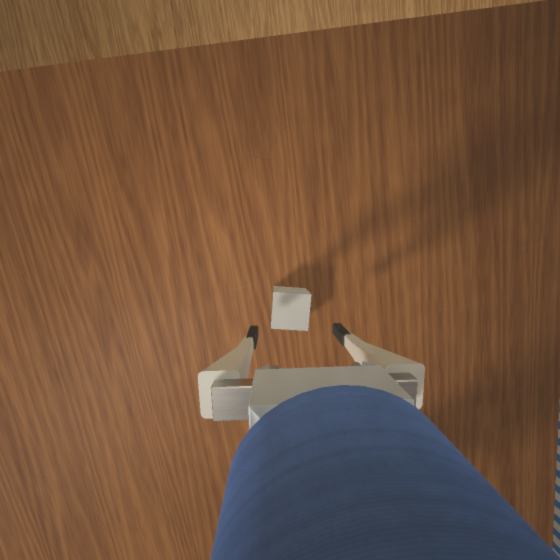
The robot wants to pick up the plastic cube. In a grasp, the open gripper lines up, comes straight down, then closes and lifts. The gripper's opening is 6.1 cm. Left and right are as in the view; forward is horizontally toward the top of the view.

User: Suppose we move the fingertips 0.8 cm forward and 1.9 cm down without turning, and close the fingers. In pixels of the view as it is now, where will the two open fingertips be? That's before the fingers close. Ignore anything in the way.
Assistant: (260, 314) and (326, 312)

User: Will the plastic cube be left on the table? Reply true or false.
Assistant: true

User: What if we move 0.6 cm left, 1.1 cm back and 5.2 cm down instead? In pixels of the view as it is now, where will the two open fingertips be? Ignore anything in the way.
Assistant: (256, 322) and (312, 320)

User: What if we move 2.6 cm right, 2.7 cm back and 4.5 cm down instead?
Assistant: (286, 338) and (343, 336)
